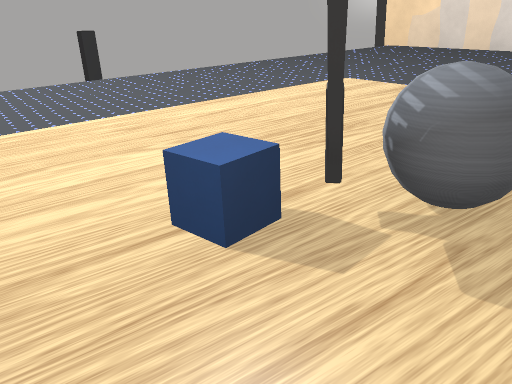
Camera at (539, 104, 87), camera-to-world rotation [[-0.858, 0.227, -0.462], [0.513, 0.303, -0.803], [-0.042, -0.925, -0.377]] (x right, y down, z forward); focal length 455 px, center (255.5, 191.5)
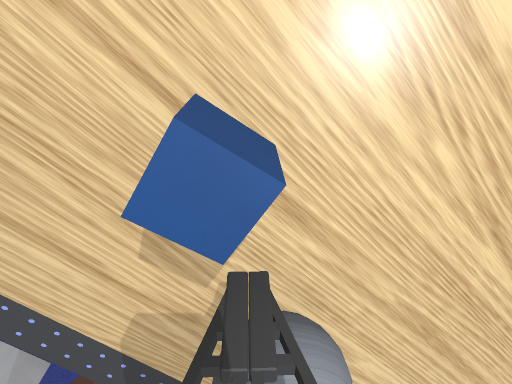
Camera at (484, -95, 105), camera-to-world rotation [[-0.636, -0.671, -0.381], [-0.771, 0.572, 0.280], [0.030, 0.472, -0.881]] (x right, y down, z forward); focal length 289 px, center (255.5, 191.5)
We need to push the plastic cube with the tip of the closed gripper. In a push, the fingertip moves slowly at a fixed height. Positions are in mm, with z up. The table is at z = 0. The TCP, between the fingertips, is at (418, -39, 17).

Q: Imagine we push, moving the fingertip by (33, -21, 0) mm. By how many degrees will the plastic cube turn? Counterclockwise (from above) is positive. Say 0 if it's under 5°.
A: 0

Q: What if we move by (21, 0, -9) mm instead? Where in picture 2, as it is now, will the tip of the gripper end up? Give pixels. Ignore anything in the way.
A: (215, 232)

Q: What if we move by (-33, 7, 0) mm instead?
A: (283, 325)

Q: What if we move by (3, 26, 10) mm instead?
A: (193, 323)
